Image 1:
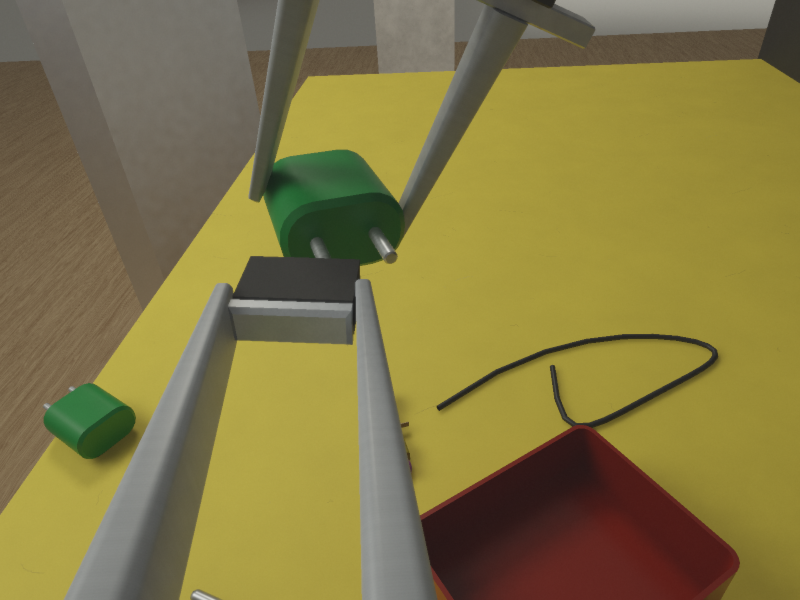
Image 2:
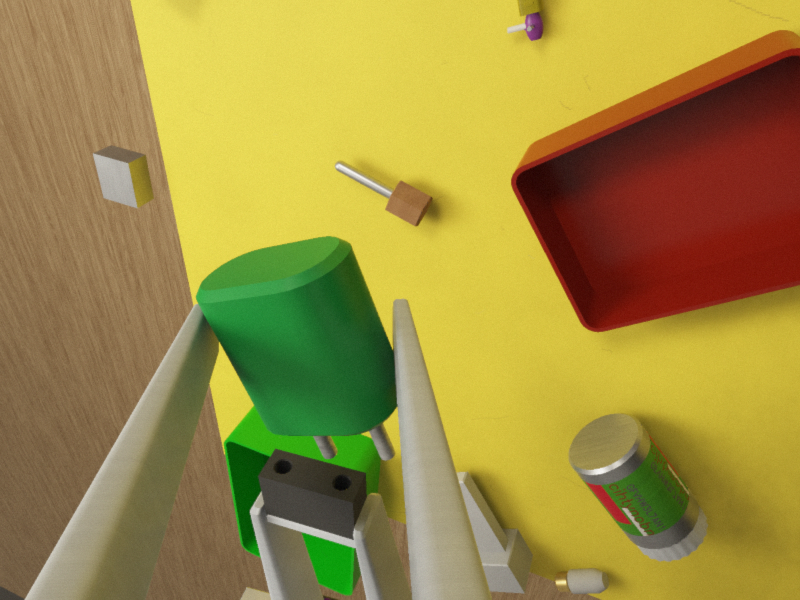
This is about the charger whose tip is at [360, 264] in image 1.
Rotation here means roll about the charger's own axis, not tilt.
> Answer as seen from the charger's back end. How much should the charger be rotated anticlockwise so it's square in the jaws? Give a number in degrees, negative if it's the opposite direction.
+24
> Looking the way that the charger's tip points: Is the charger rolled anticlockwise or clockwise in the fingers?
clockwise
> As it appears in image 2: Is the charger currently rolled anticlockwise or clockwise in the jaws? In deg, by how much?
clockwise, 24 deg
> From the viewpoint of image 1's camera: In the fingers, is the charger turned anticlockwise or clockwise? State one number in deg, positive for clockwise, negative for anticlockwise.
-24
